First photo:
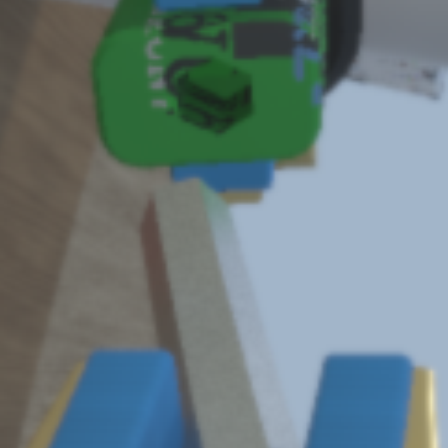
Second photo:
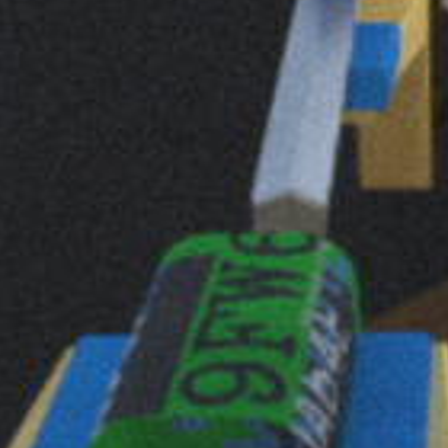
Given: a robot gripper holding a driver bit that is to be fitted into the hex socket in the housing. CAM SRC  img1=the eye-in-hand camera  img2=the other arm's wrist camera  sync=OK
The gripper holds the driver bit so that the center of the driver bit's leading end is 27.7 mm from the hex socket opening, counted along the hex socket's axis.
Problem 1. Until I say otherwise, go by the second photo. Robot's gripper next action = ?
Swing the driver bit's tail end 3.7° to the right and 10.9° further from the camera, pivoting on its tip. Turn it 22.8° anticlockwise, as seen from its tail end. Move the driver bit 1.5 mm to the right and 1.7 mm nearer to the camera. Then slide it straight in.
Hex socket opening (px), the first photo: [214, 96]
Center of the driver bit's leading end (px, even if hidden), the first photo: [183, 215]
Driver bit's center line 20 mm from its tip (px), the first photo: [204, 310]
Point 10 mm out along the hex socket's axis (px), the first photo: [207, 129]
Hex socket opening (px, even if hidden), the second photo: [269, 344]
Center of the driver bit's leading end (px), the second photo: [287, 221]
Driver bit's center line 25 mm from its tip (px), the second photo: [309, 102]
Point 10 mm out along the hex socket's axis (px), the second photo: [282, 291]
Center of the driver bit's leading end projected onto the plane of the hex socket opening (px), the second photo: [250, 354]
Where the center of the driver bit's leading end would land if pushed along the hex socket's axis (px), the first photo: [206, 111]
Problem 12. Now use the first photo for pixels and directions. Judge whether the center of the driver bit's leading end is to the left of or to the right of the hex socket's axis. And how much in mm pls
0.6 mm left
